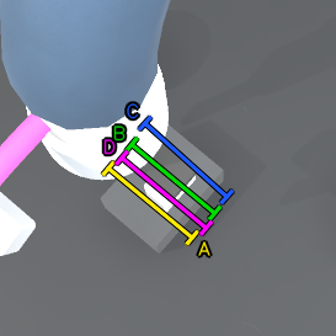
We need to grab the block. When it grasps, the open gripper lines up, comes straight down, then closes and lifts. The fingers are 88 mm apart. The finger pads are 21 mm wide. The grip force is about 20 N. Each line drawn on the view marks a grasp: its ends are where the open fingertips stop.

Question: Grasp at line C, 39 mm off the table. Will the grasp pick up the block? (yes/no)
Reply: no
